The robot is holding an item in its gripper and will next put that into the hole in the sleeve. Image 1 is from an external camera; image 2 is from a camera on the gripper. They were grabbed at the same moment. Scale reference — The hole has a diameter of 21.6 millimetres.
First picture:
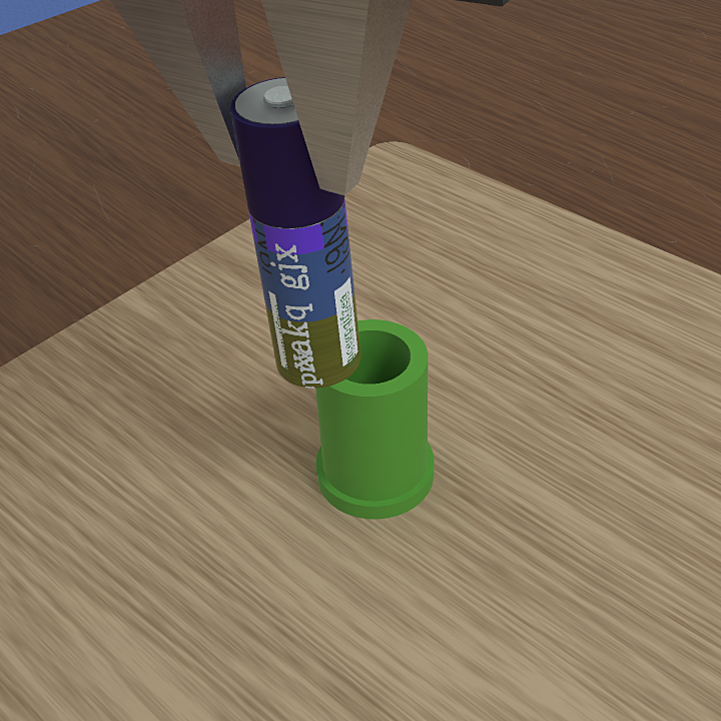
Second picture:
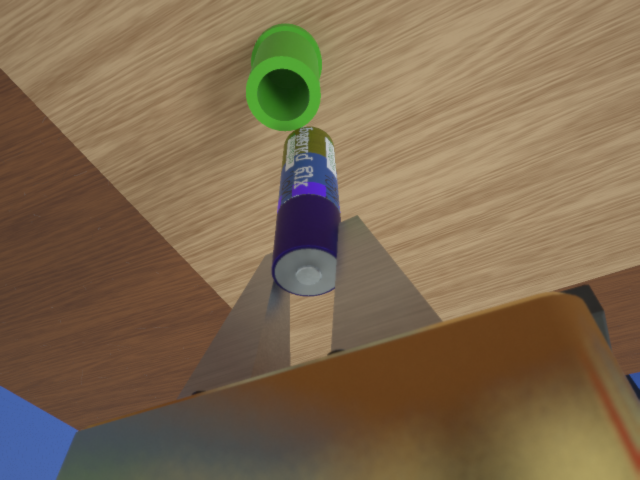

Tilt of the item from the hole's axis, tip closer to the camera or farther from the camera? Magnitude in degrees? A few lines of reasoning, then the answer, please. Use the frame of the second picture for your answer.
If it were straight, the item would be seen about 27° from end-on
It's seen about 29° from end-on
Its rear end leans 29 - 27 = 2° farther from the camera, so its tip points closer to the camera
Answer: Closer, 2°
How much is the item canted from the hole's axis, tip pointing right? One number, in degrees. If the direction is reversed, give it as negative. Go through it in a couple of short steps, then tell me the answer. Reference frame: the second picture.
Tip at [309, 149]
50 mm back along its center line: [308, 227]
If it were straight, that would be at [310, 223]
The difference has a component of 1.8 px left
At about 3.14 px/mm, that's 1.8 / 3.14 = 0.6 mm
Its rear end leans asin(0.6 / 50) = 1° that way, so its tip points right
Answer: 1
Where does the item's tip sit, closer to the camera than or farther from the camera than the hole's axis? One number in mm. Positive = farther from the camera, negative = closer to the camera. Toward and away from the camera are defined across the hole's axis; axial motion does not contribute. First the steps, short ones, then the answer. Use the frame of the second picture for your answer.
The second picture: tip at [309, 149], hole at [283, 96]
The first picture: tip at [318, 359], hole at [370, 356]
Let g be the gap along the axis, d the offset away from the second picture's camera, and s the offset to the right in the second picture
s ≈ 11.2 mm
In the second picture it looks 19.2 mm out along the axis: 0.34 g + 0.93 d - 0.09 s = 19.2
In the first picture it looks -0.2 mm out along the axis: 0.75 g - 0.19 d - 0.64 s = -0.2
Solving: g = 13.5 mm, d = 16.8 mm
Answer: 16.8
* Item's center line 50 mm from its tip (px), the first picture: [294, 185]
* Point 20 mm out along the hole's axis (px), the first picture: [367, 297]
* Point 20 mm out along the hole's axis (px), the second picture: [281, 115]
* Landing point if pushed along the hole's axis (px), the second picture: [308, 135]
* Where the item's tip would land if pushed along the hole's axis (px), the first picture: [322, 399]
